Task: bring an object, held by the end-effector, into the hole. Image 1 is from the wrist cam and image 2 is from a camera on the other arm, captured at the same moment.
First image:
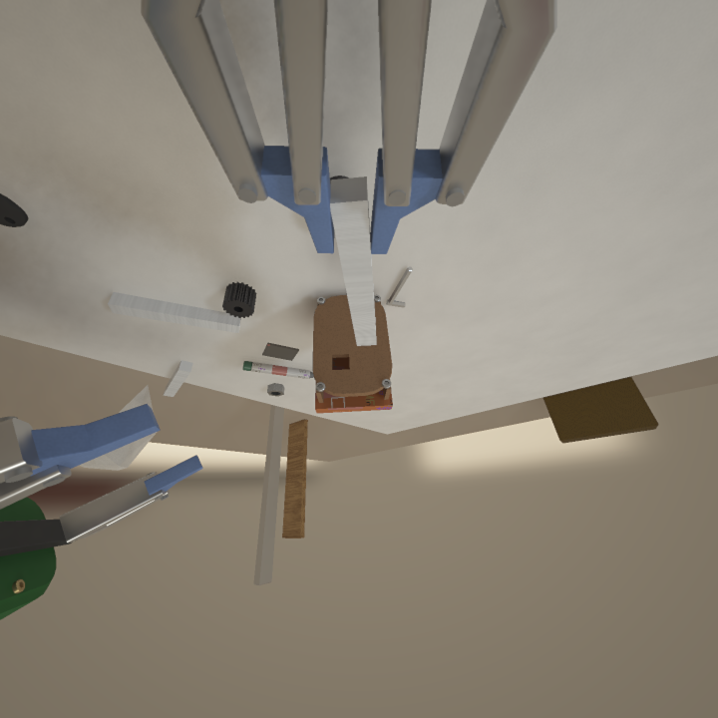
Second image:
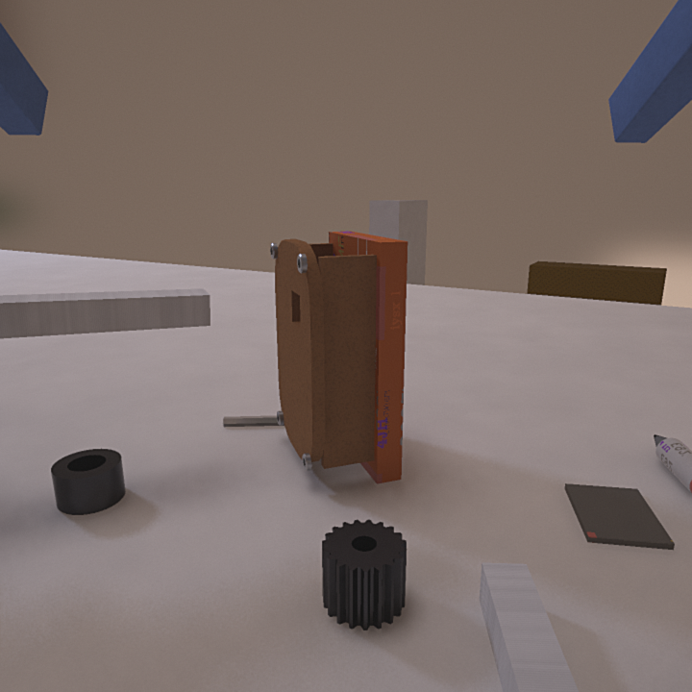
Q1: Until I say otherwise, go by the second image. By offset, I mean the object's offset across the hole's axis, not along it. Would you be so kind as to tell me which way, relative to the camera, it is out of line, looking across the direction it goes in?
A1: Away from the camera
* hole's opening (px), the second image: (295, 309)
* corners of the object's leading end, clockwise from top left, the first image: (356, 329), (375, 328), (376, 345), (357, 345)
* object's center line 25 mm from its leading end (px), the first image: (363, 311)
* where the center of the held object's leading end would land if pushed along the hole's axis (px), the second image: (285, 301)
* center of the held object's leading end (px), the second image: (206, 306)
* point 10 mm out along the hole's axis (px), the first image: (340, 354)
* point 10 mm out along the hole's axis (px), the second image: (267, 311)
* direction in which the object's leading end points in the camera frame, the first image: [0.09, 0.43, 0.90]
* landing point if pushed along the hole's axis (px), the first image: (365, 360)
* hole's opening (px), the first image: (340, 361)
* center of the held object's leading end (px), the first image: (366, 337)
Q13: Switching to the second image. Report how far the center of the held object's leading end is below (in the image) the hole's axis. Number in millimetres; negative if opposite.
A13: -3
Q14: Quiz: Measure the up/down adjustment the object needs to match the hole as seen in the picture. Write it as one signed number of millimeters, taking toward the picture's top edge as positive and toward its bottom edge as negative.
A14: -3 mm
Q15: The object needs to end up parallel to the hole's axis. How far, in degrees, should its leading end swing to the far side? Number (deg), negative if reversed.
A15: -6
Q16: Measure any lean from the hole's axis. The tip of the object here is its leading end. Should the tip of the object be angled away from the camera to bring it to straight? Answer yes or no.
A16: no
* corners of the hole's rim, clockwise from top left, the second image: (291, 290), (299, 295), (300, 328), (292, 321)
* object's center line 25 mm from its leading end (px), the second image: (133, 310)
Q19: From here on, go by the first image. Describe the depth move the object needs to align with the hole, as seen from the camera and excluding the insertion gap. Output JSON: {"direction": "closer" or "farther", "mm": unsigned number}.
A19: {"direction": "closer", "mm": 1}
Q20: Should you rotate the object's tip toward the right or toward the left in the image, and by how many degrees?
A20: Toward the left, 6°
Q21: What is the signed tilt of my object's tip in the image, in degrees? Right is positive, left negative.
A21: 6°
